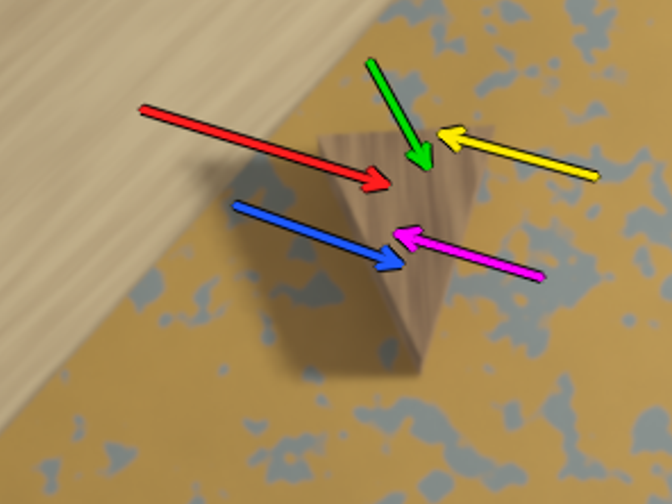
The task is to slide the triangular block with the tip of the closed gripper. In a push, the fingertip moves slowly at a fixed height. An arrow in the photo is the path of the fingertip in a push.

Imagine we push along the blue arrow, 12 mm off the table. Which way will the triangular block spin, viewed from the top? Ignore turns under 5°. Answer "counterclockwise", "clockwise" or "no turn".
counterclockwise
